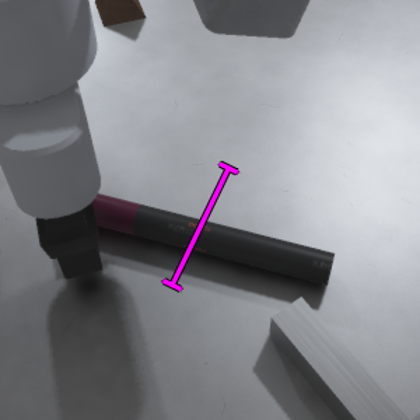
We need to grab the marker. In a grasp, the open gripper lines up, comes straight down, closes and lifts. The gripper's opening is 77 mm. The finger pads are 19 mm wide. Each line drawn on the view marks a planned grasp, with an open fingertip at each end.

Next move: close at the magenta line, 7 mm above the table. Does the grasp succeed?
Yes.
